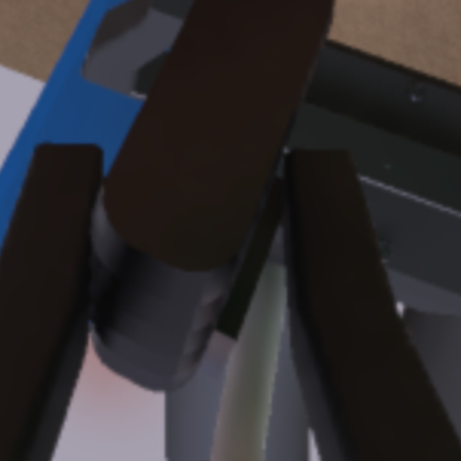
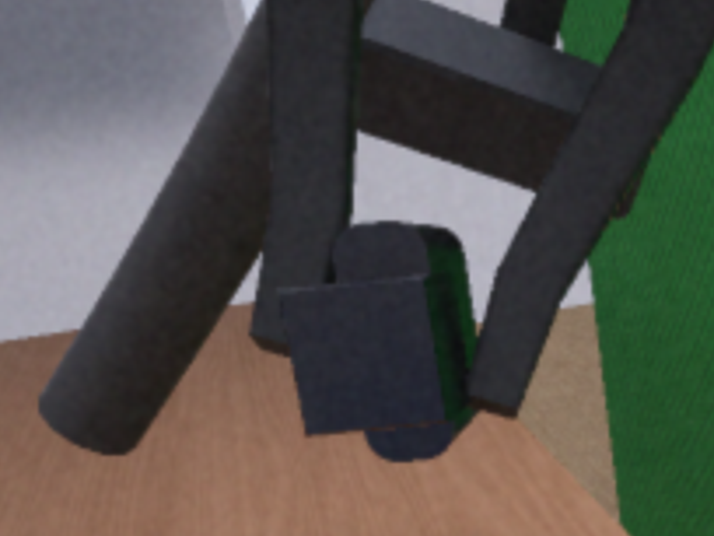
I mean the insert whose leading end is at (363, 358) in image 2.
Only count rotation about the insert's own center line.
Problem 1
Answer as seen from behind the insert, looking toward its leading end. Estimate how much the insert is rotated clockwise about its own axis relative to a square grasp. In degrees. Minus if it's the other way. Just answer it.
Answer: 23
